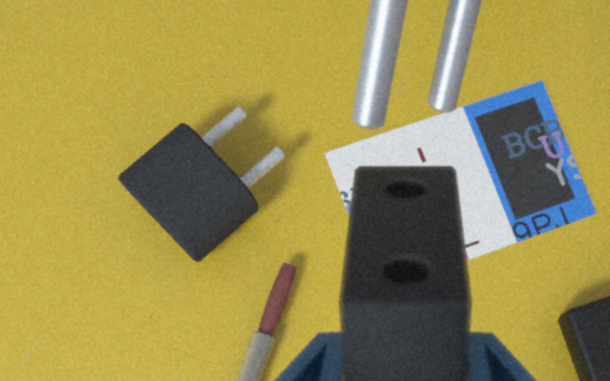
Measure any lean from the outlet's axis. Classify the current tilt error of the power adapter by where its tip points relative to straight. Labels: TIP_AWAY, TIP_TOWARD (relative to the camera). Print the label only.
TIP_TOWARD
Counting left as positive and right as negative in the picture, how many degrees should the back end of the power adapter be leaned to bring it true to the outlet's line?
12°
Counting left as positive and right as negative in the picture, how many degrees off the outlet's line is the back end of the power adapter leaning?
-12°
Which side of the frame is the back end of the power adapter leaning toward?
Right
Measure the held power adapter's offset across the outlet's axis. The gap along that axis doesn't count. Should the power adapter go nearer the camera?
Yes
